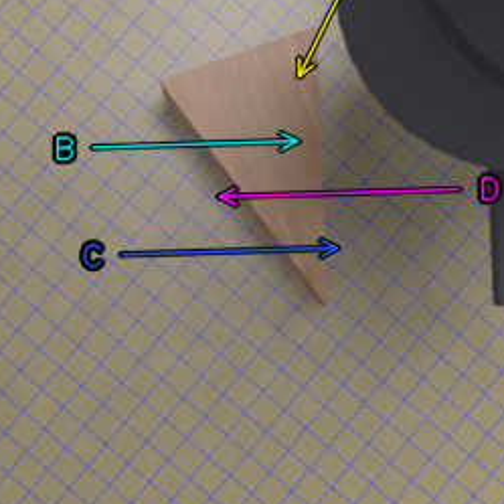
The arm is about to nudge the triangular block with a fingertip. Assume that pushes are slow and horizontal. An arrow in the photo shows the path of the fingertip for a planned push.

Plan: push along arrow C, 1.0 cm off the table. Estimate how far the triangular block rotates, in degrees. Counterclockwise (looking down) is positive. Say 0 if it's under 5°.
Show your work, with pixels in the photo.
The push goes from (121, 254) to (337, 247).
In the photo, it goes mostly right.
The center of mass is at (265, 142).
The push's line passes below the center of mass.
Pushing right, below the center of mass, turns it counterclockwise.
Answer: 32
